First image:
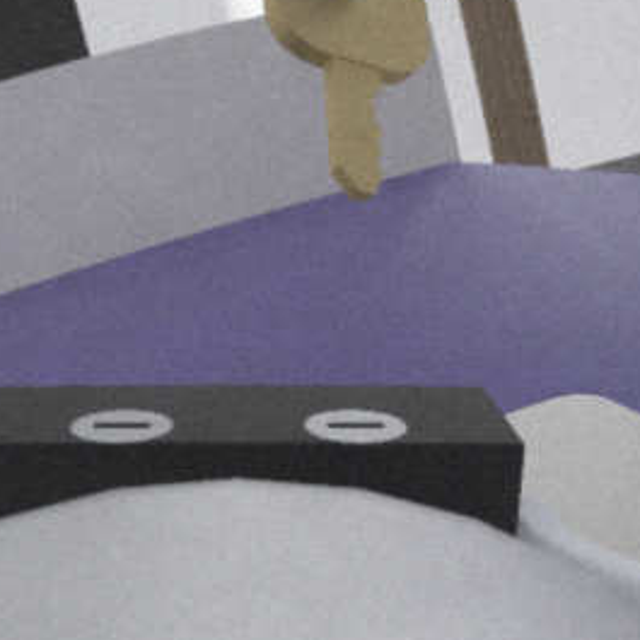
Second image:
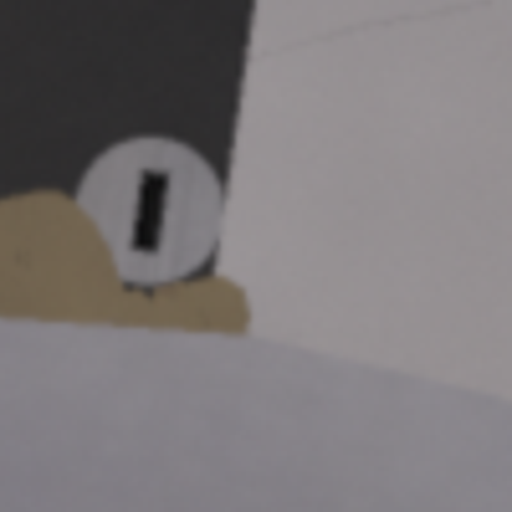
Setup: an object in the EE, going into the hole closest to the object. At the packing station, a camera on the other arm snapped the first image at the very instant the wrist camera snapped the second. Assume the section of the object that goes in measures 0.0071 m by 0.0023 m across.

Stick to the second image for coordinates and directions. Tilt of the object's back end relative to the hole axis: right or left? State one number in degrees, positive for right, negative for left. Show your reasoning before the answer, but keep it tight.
Tip at (234,305)
10 mm back along its center line: (173,326)
If it were straight, that would be at (250,338)
The difference has a component of 75.1 px left
At about 13.85 px/mm, that's 75.1 / 13.85 = 5.4 mm
Its back end leans asin(5.4 / 10) = 33° that way, so its tip points right
Final answer: -33

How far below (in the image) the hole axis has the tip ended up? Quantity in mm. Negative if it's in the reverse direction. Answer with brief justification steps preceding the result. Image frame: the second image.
Tip at (234,305), hole at (150,211)
Gap along the axis ≈ 29.9 mm
Pushed straight in, it lands at (197,223)
Its miss has a component of 11.8 px down in the image
Scale that way ≈ 11.15 px/mm
Offset = 11.8 / 11.15 = 1.1 mm
Final answer: 1.1

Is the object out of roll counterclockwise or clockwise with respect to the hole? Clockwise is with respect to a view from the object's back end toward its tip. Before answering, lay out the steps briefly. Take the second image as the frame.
Across its tip, its midline runs from (231,291) to (238,318)
Matched to the hole, that would run from (236,291) to (232,318)
So it's rolled about 27° counterclockwise
Final answer: Counterclockwise
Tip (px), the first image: (362,196)
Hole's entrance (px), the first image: (355,426)
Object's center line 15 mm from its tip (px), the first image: (354,89)
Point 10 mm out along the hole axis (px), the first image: (358,350)
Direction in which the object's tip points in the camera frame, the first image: [0.02, 0.98, -0.21]
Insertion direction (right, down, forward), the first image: [0.00, 0.94, 0.35]
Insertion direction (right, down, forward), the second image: [-0.01, -0.23, 0.97]
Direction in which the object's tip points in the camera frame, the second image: [0.54, -0.14, 0.83]
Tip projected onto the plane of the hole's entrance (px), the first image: (354,436)

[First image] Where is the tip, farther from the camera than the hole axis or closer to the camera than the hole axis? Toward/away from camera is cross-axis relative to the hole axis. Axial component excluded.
Closer

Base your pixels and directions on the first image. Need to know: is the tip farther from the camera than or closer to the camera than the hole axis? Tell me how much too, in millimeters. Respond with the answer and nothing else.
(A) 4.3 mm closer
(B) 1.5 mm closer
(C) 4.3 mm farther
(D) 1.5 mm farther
A
